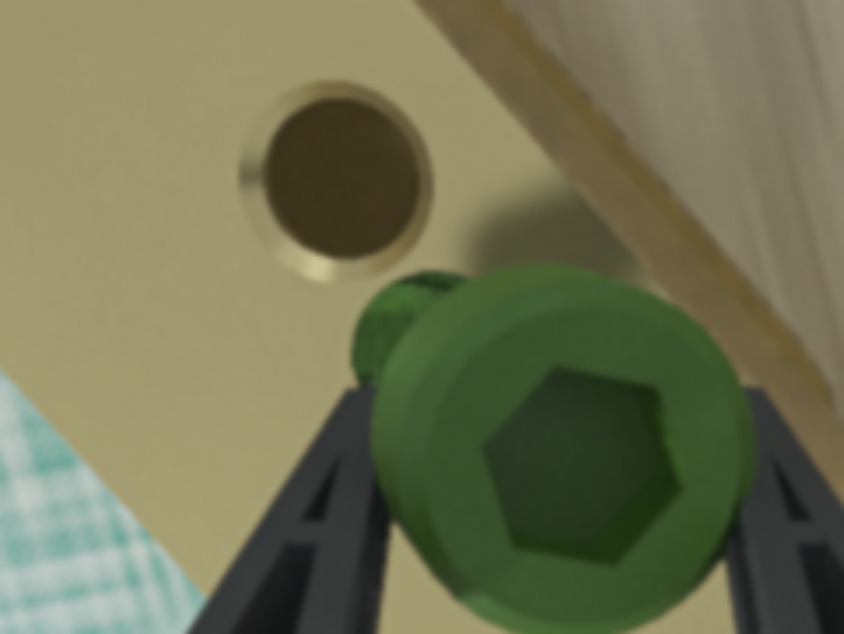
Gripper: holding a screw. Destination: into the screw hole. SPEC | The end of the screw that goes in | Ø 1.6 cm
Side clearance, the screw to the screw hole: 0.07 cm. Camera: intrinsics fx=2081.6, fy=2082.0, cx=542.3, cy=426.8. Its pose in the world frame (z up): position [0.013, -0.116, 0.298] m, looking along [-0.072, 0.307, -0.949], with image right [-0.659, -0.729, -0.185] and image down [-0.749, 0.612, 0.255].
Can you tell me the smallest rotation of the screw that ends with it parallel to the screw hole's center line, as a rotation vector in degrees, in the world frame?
[-21, 11, 0]
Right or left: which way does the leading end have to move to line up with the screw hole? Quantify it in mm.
left, 14.9 mm
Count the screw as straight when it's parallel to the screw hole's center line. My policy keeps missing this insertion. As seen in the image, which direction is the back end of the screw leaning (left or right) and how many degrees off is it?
Right, 23 degrees
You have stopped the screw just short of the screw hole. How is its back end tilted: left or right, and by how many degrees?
Right, 23°
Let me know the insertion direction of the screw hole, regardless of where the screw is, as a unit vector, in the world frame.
[0.00, 0.00, -1.00]
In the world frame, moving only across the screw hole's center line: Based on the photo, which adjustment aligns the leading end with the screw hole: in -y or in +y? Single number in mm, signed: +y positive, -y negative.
2.4
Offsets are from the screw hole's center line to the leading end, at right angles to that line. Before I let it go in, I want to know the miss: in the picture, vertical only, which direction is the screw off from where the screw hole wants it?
Down
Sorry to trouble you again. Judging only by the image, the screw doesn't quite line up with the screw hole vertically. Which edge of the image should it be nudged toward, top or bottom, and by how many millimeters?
Top, 12.8 mm
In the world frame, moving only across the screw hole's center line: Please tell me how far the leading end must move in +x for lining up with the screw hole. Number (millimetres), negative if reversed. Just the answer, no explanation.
19.5
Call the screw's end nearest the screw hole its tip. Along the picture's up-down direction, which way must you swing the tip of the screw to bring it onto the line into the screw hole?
Upward
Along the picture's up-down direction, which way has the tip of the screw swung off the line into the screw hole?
Downward
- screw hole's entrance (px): (335, 182)
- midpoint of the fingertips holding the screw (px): (554, 410)
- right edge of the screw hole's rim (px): (415, 185)
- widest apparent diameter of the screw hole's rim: 167 px
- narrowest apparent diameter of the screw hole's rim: 156 px
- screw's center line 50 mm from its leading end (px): (541, 434)
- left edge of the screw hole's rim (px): (256, 180)
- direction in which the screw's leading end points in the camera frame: [-0.21, -0.16, 0.96]
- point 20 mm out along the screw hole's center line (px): (276, 212)
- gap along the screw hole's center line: 20.2 mm
